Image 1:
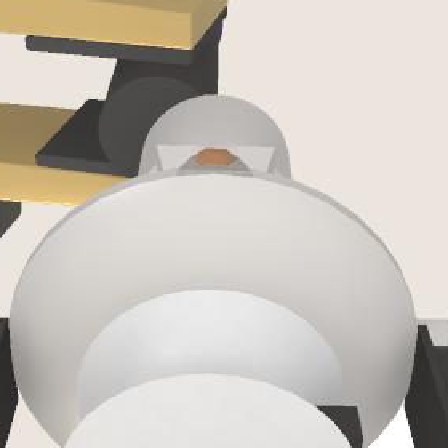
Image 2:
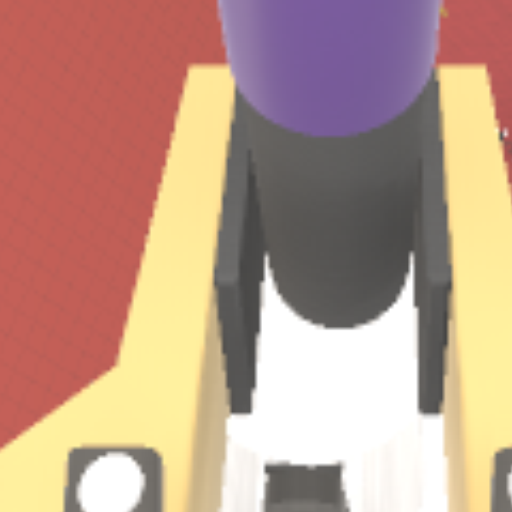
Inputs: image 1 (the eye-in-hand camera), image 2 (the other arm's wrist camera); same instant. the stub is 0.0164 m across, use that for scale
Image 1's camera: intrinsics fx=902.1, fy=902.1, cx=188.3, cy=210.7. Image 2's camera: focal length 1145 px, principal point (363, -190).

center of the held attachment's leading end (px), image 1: (215, 162)
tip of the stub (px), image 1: (157, 132)
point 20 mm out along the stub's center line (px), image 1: (146, 201)
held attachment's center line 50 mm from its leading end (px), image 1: (210, 403)
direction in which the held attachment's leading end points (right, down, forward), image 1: [0.03, -0.49, 0.87]
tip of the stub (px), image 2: (340, 255)
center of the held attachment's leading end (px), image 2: (304, 189)
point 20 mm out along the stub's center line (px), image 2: (342, 315)
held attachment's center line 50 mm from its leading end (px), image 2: (317, 329)
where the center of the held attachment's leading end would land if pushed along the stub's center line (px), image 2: (304, 188)
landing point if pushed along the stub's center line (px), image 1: (215, 162)
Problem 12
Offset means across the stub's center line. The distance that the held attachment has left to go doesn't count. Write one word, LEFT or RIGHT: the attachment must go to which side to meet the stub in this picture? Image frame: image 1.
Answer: LEFT
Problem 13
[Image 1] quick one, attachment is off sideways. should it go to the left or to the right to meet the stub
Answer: to the left
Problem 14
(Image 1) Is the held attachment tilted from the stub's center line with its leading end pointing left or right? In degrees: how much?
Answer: 0 deg
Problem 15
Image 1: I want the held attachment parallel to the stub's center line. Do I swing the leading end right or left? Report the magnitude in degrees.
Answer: 0 deg
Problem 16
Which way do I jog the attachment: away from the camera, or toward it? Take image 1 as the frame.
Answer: toward
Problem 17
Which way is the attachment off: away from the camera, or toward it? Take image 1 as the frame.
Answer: away
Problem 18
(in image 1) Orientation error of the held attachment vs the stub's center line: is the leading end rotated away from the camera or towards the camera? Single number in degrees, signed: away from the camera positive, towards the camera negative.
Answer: 0
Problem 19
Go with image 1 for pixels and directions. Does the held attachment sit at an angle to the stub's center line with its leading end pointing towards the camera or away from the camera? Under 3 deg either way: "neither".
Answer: neither
